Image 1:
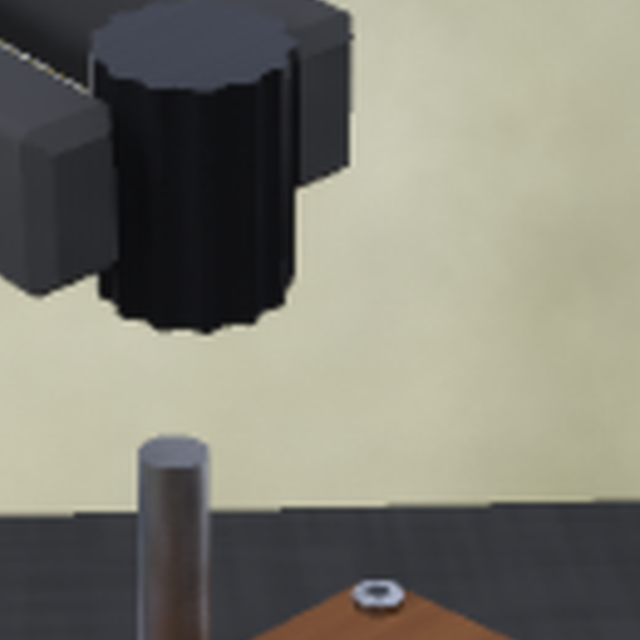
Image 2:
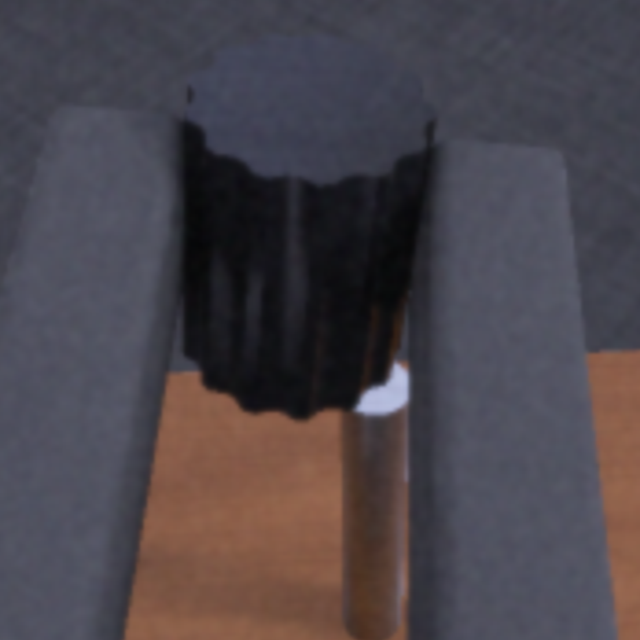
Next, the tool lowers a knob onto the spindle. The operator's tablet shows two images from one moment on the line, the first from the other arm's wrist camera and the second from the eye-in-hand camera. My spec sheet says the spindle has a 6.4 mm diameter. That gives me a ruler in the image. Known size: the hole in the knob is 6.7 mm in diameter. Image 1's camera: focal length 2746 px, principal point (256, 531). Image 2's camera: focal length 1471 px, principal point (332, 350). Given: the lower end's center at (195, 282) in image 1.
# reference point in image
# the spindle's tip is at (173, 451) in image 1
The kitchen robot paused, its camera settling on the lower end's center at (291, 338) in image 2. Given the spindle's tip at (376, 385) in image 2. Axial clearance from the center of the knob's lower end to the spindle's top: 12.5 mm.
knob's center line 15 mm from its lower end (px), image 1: (193, 130)
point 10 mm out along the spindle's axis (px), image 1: (173, 349)
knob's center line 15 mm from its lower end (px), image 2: (303, 194)
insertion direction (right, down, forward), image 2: [0.01, 0.64, 0.77]
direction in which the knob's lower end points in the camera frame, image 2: [-0.08, 0.70, 0.71]
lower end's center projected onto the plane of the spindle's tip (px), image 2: (295, 432)
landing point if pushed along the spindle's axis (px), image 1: (194, 408)
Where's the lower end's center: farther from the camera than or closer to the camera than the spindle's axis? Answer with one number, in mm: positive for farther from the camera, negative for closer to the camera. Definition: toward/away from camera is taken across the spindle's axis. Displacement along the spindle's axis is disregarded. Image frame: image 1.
+8.5
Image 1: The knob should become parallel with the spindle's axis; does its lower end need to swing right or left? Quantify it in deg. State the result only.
0.8 degrees left
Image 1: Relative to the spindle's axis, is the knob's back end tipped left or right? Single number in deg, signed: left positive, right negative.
+0.8
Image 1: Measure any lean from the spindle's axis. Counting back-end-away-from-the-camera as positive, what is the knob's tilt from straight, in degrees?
-6.8 degrees
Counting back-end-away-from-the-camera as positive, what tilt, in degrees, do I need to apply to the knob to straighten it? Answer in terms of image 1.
6.8 degrees
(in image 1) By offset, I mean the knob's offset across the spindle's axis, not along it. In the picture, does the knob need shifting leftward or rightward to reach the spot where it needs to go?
It needs shifting leftward.
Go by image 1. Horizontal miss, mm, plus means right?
1.8 mm
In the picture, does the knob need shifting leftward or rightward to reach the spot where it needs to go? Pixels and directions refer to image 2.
It needs shifting rightward.
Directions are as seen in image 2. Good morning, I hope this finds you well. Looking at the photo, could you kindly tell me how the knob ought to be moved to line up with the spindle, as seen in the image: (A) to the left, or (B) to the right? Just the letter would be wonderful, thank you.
B
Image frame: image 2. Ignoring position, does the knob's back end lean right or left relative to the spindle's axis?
right
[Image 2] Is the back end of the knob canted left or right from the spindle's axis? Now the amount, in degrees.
5.2 degrees right
